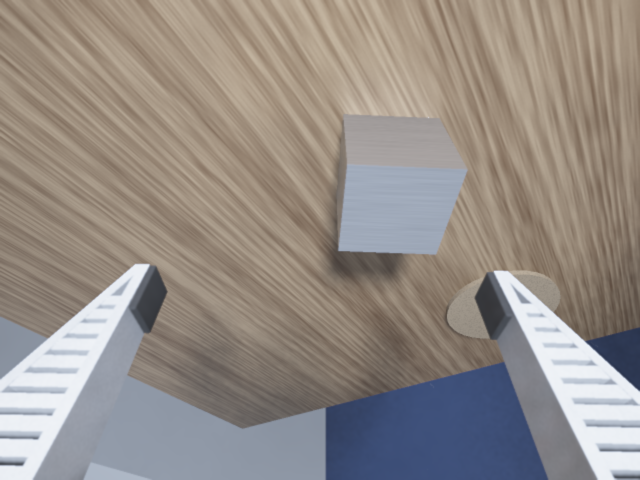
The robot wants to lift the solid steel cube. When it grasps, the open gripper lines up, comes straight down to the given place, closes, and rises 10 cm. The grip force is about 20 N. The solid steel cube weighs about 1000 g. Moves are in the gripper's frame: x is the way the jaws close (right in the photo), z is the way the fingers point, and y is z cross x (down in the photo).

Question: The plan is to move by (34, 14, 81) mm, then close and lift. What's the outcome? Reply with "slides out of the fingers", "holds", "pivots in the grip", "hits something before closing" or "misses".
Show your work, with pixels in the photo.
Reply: Open fingertips: (285, 181) and (486, 185)
Their height above the table: 23 mm
Way in: clear.
The fingers overlap it by 28 mm from their tips.
Width at the pads: 51 mm
Once gripped, the pads press on it head-on.
Weight: about 1000 g
Center of mass: (389, 183), 1 mm horizontally from the middle of where it's gripped
The pads can hold that.
Answer: holds

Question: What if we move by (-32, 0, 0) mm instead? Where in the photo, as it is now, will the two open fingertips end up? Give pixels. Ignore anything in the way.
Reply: (68, 276) and (384, 282)

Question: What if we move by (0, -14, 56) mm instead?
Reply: (198, 156) and (448, 160)

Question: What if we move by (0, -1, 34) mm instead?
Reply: (190, 213) and (454, 218)

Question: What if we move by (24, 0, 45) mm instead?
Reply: (254, 200) and (502, 204)

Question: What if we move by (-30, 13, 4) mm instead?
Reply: (97, 291) and (384, 297)

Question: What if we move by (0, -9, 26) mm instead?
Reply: (180, 210) and (464, 215)

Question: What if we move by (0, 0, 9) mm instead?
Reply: (171, 258) and (471, 263)
